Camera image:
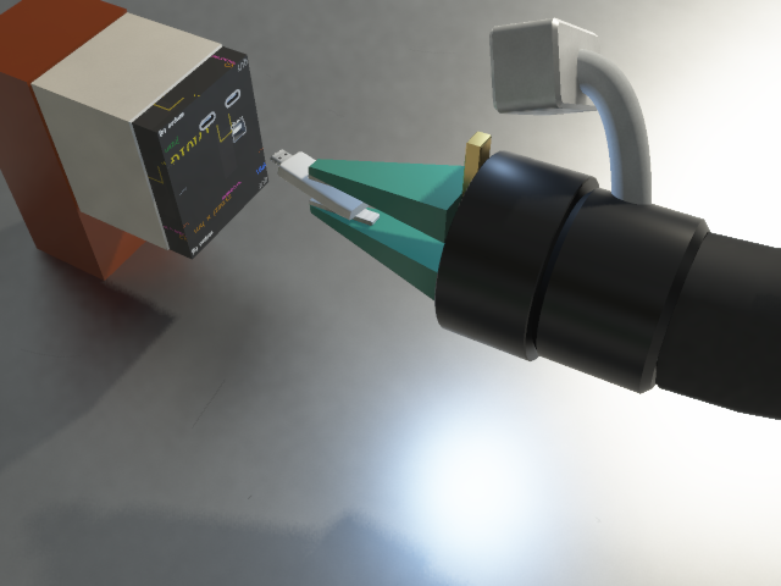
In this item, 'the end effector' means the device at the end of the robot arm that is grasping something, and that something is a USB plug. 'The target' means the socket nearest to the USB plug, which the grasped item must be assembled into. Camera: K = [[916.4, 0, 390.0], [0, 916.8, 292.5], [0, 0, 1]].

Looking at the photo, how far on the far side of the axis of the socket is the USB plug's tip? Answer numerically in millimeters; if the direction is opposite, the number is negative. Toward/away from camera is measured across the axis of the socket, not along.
+3
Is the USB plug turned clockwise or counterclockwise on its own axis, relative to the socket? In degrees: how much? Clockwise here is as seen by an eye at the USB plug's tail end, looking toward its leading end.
clockwise, 9°
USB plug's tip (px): (276, 154)
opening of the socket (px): (207, 121)
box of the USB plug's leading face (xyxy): [269, 149, 282, 160]
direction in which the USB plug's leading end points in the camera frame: [-0.79, -0.53, 0.29]
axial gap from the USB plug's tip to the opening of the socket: 35 mm
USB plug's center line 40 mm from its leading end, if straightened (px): (358, 185)
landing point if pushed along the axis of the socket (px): (209, 129)
